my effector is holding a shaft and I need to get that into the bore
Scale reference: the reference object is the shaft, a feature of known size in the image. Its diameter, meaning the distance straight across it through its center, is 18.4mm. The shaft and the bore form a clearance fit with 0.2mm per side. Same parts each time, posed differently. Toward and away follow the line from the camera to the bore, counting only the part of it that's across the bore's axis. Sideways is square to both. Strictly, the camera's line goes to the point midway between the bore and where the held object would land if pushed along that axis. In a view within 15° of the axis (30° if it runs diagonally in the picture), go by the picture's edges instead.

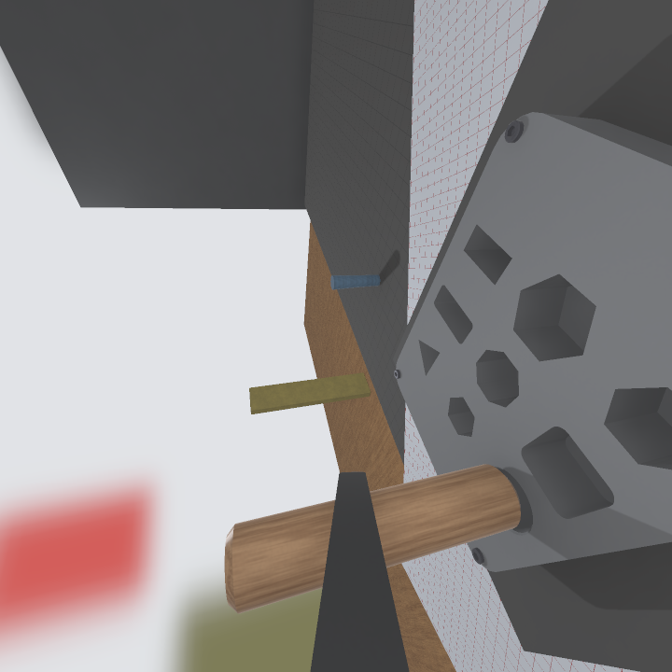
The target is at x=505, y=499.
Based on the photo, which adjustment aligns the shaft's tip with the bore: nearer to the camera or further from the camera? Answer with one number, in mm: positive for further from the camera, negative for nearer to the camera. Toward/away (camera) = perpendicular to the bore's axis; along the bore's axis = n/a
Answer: 2.4

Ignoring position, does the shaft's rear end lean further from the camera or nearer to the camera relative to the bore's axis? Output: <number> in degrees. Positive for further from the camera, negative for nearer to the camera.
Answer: 0.0

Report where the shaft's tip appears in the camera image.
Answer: x=501, y=493

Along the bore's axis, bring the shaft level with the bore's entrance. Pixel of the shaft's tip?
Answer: x=507, y=492

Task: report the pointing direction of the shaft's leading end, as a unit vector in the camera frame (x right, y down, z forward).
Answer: [0.96, -0.09, 0.25]

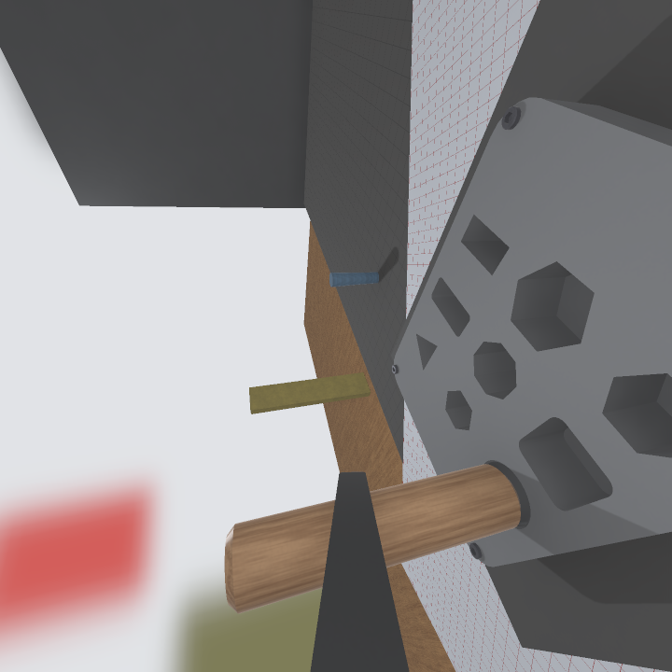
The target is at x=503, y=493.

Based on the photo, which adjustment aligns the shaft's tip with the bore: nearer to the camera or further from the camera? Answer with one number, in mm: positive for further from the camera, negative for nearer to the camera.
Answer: 0.0

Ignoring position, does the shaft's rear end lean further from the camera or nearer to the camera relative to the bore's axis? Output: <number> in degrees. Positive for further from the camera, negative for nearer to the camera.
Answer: 0.0

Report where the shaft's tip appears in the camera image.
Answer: x=501, y=493

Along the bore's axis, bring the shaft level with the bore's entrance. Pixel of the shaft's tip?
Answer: x=503, y=493

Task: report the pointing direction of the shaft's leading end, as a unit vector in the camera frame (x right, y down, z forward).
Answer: [0.96, -0.09, 0.25]

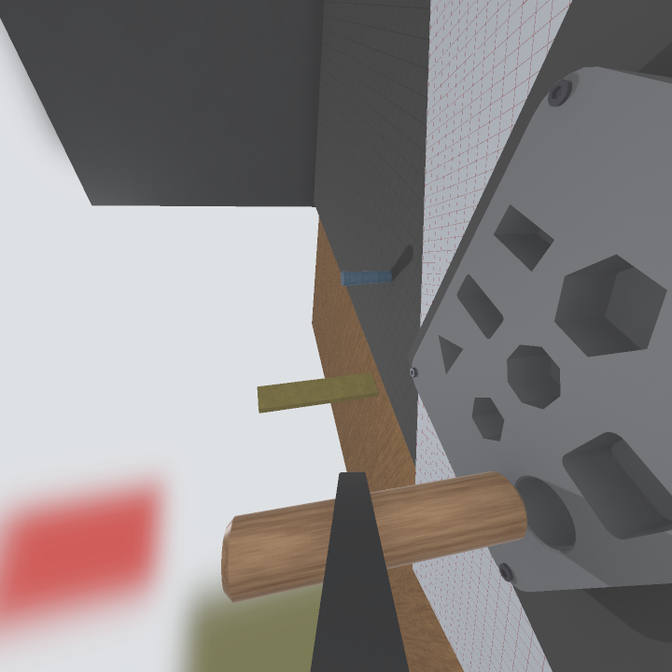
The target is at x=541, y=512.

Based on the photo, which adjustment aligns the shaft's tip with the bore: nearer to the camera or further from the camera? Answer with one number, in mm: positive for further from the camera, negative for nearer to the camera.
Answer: -5.0

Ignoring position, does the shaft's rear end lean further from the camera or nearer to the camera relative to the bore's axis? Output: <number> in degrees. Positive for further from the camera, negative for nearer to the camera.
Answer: 2.1

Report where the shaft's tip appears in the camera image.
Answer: x=508, y=502

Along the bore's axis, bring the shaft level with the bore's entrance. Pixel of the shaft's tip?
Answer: x=522, y=499

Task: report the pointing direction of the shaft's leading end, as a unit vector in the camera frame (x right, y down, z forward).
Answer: [0.98, -0.08, 0.17]

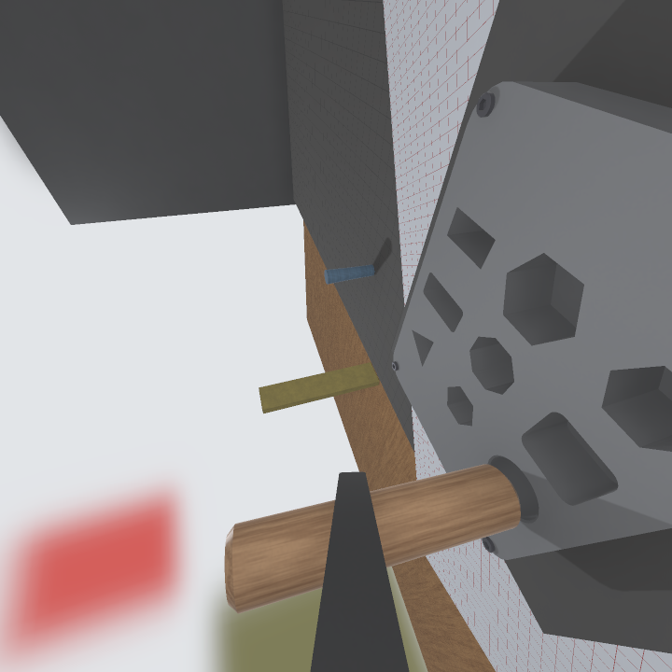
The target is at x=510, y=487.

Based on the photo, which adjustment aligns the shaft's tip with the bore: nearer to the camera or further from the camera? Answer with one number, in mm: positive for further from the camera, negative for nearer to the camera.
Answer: -2.3

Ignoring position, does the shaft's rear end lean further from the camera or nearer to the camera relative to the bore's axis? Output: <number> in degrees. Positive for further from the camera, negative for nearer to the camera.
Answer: -4.1

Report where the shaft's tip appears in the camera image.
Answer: x=501, y=493

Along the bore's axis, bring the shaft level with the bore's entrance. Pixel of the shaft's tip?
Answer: x=507, y=491

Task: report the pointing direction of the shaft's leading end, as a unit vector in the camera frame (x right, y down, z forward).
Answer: [0.96, -0.09, 0.25]

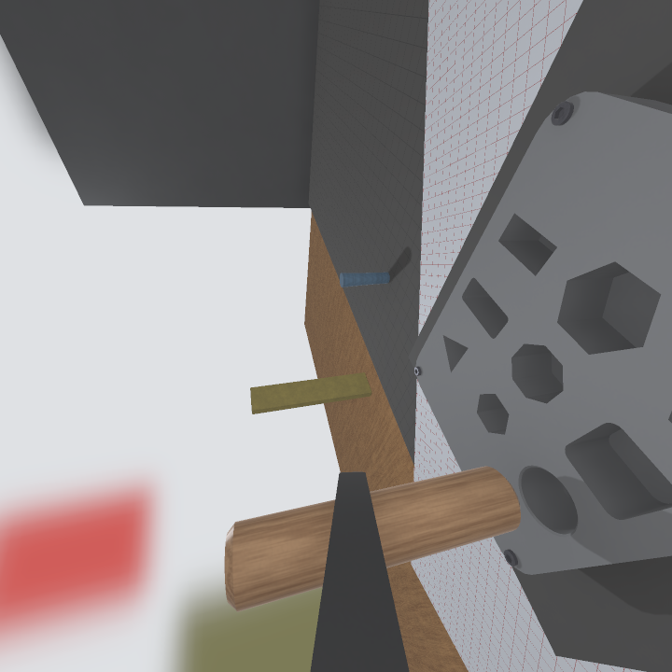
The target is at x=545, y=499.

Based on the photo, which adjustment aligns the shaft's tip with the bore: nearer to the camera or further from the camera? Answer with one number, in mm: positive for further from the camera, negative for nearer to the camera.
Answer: -3.7

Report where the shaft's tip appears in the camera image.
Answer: x=501, y=496

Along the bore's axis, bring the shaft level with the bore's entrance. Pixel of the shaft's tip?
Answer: x=529, y=488

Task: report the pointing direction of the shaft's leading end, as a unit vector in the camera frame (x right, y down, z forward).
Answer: [0.97, -0.08, 0.25]

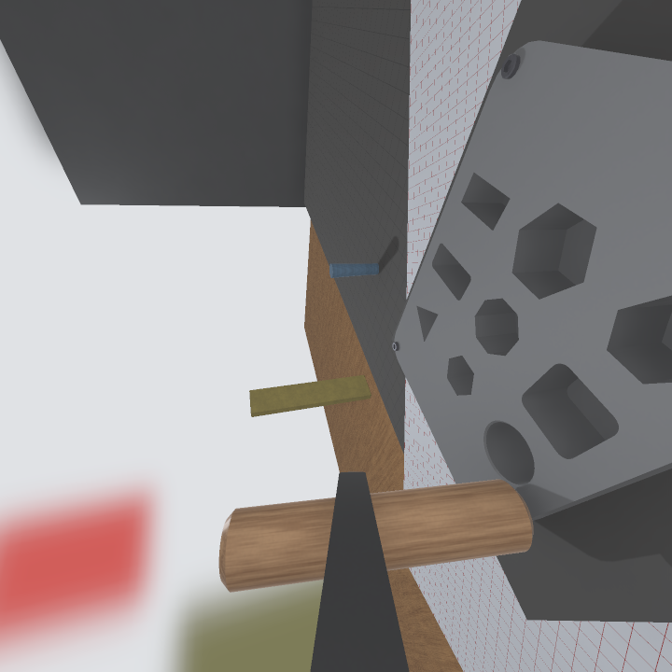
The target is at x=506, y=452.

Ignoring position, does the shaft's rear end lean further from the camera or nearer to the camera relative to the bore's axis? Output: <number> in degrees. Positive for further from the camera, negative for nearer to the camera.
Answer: 6.2

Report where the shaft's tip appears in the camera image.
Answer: x=515, y=512

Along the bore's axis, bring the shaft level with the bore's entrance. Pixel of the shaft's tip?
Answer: x=525, y=509

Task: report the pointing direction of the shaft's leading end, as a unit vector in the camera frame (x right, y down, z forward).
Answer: [0.99, -0.06, 0.10]

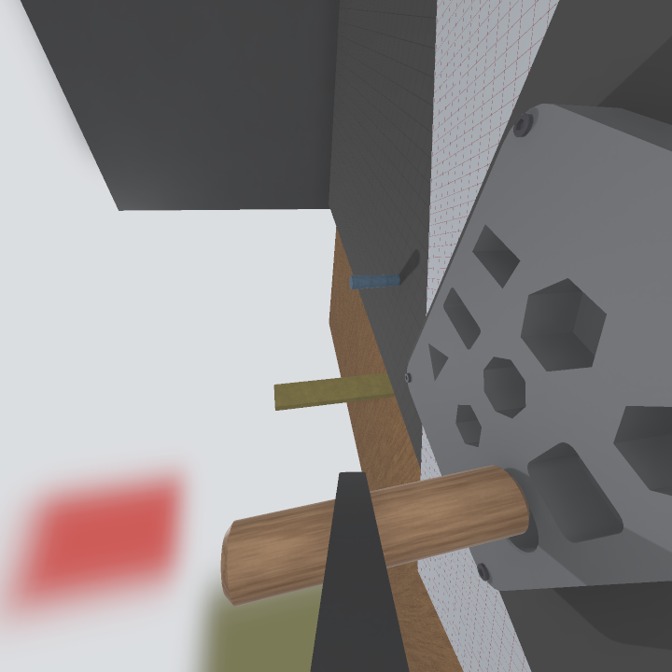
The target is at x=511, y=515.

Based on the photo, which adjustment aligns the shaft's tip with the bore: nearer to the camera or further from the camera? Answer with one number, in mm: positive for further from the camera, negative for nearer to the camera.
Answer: 4.6

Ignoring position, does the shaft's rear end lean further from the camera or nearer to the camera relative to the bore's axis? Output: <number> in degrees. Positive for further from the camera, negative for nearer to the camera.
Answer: 3.0

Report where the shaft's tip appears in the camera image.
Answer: x=510, y=496

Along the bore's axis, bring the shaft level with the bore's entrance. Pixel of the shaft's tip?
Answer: x=512, y=496

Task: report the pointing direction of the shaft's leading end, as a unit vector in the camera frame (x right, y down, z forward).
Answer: [0.98, -0.13, 0.14]

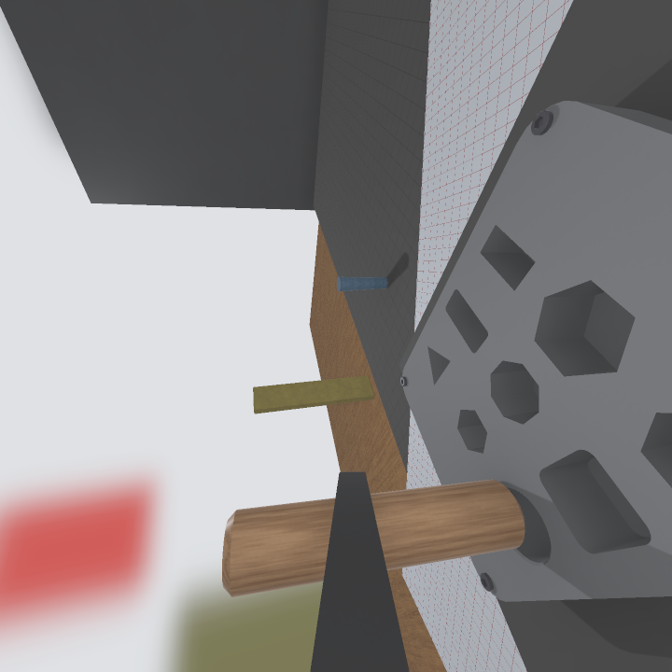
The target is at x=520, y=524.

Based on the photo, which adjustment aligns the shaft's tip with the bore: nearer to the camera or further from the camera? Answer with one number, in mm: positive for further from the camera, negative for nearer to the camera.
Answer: -2.6

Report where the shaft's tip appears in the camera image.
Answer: x=506, y=511

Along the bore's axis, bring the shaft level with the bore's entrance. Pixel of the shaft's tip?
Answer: x=507, y=511

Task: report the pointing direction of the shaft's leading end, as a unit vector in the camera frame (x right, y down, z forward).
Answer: [0.98, -0.01, 0.20]
